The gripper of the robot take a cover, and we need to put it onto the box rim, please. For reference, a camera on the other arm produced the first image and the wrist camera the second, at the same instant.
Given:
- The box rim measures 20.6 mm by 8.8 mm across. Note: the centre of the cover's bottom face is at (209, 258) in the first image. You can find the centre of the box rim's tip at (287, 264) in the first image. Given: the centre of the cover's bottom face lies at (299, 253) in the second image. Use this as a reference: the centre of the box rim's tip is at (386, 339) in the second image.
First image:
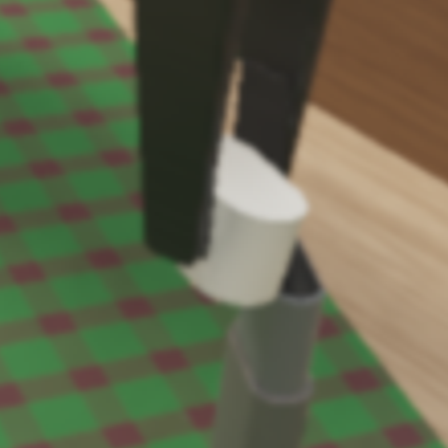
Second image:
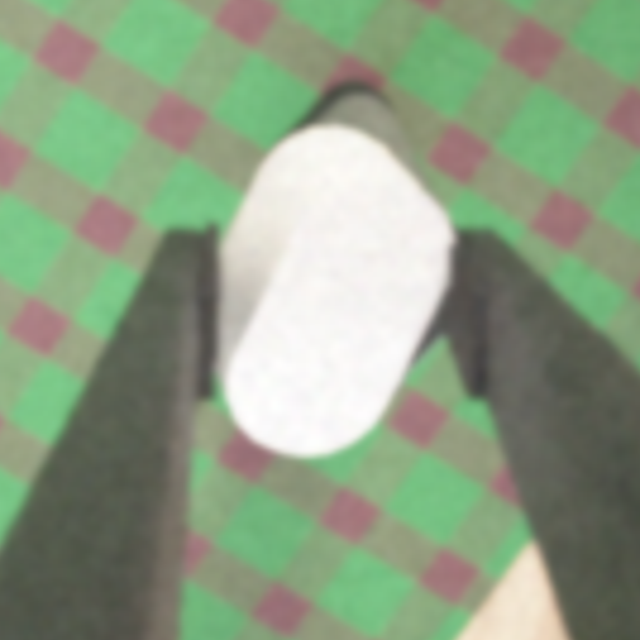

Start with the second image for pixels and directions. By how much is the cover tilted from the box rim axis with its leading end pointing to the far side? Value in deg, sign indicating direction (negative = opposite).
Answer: -7
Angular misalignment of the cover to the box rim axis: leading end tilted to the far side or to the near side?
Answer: near side
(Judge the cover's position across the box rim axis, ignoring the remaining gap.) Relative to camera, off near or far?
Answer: Near
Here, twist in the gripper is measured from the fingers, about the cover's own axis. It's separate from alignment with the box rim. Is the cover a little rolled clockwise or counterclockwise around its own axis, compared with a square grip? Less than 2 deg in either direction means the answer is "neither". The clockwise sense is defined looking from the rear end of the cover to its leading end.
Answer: clockwise
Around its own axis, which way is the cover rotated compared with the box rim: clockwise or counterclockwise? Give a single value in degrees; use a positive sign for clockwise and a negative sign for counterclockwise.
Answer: -18
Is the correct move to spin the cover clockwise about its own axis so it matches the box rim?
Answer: yes
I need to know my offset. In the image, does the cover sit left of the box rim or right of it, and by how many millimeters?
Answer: Left of it, 6 mm
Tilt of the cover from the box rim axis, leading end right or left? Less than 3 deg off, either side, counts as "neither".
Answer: left
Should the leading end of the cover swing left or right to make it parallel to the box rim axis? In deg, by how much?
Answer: 9 deg right
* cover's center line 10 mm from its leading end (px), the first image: (226, 205)
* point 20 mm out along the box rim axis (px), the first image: (306, 163)
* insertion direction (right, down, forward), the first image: [-0.13, 0.74, 0.66]
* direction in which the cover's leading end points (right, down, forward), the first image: [-0.29, 0.79, 0.54]
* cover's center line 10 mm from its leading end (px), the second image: (324, 293)
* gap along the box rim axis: 2 mm
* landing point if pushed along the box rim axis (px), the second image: (298, 248)
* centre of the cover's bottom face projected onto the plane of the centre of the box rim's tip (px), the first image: (208, 266)
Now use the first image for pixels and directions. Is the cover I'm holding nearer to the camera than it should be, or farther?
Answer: It's nearer than it should be.
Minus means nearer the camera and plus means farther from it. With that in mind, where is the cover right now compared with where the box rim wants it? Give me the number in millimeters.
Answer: -4 mm
